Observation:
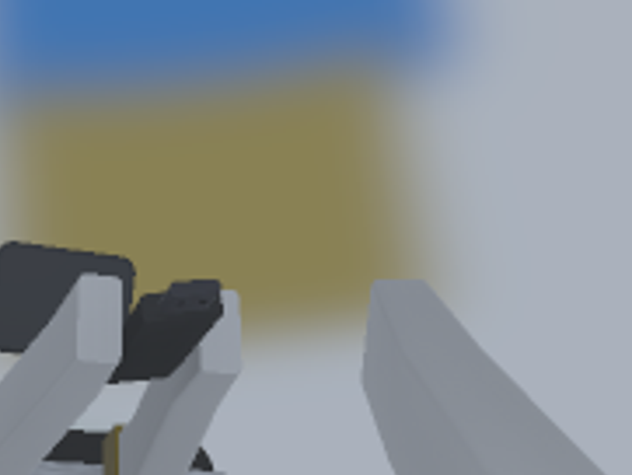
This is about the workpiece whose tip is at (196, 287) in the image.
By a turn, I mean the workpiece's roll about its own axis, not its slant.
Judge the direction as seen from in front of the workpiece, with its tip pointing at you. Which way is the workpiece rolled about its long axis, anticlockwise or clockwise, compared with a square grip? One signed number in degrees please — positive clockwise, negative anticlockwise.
-11

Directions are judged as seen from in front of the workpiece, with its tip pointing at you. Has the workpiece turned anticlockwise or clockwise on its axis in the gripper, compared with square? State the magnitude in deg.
11 deg anticlockwise
